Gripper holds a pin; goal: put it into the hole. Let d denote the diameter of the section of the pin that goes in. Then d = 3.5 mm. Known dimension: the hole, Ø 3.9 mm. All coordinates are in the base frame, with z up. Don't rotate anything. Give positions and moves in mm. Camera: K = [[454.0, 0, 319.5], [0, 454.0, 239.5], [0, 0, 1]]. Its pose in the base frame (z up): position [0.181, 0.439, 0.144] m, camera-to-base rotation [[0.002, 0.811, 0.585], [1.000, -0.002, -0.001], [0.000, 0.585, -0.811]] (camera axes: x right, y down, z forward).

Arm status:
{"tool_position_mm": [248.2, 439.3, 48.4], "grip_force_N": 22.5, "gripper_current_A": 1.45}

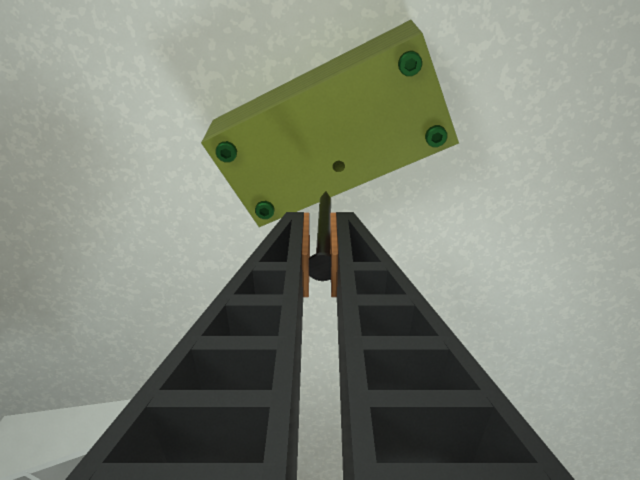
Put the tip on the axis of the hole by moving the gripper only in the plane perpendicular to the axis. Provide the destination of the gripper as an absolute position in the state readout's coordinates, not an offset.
[243.0, 443.2, 48.4]
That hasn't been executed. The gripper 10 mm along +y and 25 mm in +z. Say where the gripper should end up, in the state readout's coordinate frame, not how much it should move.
[248.2, 449.3, 73.4]
